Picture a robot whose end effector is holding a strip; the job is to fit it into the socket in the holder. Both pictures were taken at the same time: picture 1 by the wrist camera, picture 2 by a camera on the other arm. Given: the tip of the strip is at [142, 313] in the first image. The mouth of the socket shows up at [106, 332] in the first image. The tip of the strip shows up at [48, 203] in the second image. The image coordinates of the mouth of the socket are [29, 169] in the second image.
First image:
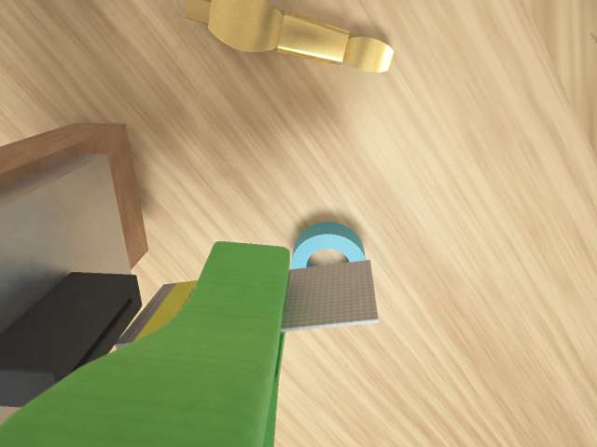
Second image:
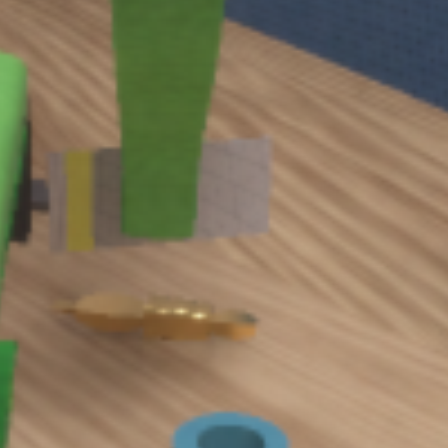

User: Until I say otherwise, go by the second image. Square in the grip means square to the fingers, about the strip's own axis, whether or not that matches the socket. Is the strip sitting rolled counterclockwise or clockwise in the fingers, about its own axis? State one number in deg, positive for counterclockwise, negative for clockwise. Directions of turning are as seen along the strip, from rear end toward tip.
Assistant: -12
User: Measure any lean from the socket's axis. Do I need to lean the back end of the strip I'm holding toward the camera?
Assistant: Yes.
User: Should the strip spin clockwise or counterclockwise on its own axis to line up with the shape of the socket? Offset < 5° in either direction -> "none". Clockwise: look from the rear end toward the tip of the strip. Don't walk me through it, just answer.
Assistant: none
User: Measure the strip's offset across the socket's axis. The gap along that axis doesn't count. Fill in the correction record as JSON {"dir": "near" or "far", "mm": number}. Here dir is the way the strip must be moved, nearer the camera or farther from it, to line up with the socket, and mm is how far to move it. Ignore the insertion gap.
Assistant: {"dir": "near", "mm": 2}
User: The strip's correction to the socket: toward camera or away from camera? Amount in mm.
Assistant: Toward camera, 2 mm.
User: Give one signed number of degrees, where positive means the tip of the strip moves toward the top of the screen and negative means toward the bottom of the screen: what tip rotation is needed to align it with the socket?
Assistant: 5
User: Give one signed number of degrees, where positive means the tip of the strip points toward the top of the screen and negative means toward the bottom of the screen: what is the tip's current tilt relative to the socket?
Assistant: -5
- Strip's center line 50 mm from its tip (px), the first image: [357, 288]
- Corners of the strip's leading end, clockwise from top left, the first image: [163, 284], [164, 288], [116, 349], [114, 344]
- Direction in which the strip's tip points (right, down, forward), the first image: [-0.98, 0.14, 0.17]
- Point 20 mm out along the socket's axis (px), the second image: [117, 170]
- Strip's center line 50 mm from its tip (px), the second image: [256, 186]
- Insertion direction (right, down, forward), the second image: [-1.00, -0.01, 0.04]
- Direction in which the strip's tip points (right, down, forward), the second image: [-0.99, 0.05, -0.14]
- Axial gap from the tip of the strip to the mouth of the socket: 0.4 cm
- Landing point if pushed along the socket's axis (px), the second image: [29, 202]
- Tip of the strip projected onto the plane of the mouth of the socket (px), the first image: [124, 312]
